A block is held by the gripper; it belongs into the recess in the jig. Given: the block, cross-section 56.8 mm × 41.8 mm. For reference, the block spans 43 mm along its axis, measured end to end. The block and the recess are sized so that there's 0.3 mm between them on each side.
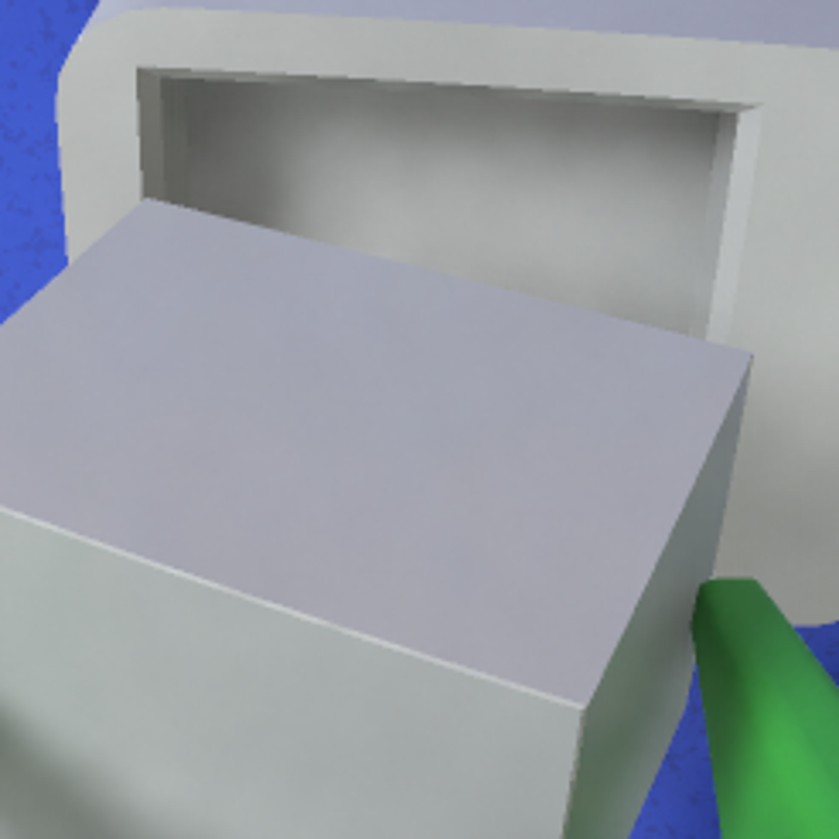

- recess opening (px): (438, 287)
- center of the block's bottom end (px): (424, 459)
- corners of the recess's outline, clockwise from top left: (156, 85), (741, 121), (688, 466), (172, 429)
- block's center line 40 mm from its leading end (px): (215, 752)
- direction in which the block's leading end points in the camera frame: [0.44, -0.47, 0.76]
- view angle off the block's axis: 44 degrees
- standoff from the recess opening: 24 mm
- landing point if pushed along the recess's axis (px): (439, 317)
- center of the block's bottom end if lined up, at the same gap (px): (422, 427)
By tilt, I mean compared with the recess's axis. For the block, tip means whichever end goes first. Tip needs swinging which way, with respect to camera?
Away from the camera.
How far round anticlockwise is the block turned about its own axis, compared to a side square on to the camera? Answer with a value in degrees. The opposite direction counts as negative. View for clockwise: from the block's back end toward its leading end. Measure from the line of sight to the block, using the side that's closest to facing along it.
25
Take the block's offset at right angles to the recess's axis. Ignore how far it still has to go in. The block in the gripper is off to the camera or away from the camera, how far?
Away from the camera, 4 mm.
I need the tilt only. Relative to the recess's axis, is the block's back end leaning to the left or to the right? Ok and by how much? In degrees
left, 19 degrees
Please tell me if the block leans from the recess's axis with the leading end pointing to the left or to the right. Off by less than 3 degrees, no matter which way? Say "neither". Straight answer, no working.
right
